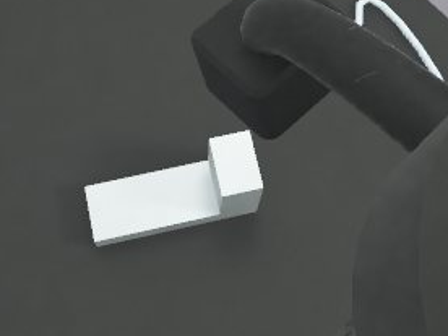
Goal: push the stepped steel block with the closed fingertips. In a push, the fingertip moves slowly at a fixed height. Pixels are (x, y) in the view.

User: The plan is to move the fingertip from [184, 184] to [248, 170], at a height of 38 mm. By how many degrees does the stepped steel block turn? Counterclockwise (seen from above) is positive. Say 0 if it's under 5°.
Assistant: 0
